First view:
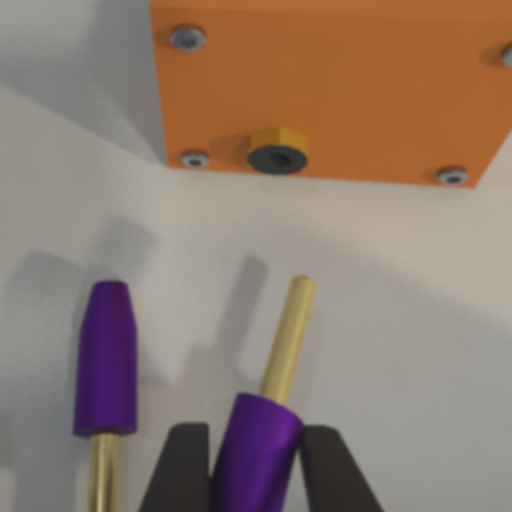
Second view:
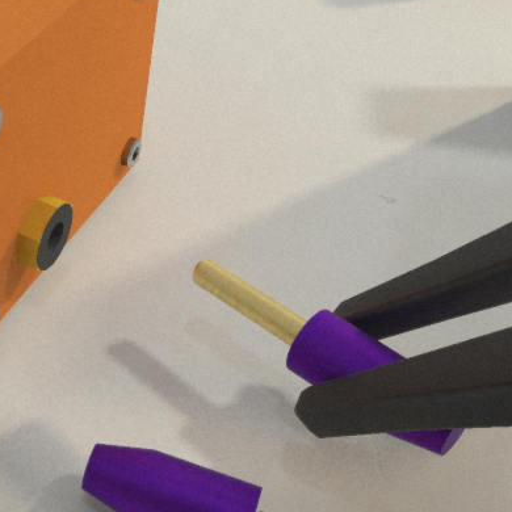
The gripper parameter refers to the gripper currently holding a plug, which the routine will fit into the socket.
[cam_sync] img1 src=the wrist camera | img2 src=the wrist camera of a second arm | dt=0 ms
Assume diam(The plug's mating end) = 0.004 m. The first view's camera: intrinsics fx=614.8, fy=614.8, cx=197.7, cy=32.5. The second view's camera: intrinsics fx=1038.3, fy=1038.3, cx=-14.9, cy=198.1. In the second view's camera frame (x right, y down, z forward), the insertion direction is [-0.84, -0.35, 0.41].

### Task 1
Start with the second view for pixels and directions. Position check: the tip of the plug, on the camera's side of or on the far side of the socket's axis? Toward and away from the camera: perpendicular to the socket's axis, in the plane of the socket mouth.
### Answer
Far side
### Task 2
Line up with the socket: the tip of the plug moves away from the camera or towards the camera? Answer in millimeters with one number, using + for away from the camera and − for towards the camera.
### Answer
-2
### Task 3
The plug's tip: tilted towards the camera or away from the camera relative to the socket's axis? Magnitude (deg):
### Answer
Away, 13 deg
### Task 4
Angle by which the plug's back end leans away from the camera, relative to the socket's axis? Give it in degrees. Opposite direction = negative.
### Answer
-13
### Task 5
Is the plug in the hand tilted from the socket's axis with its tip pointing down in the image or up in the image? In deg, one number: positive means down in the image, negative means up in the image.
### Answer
-10
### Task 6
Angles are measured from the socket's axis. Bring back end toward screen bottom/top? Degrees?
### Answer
Toward screen top, 10°
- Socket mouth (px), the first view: [277, 160]
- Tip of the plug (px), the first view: [305, 280]
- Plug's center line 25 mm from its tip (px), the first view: [252, 470]
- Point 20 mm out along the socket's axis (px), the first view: [277, 277]
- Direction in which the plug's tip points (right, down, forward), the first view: [0.37, -0.68, 0.64]
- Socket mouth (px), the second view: [55, 237]
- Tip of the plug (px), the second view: [198, 268]
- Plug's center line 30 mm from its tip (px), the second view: [391, 393]
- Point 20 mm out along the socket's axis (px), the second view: [182, 289]
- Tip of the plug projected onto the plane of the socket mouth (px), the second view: [69, 216]
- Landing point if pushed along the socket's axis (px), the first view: [301, 159]
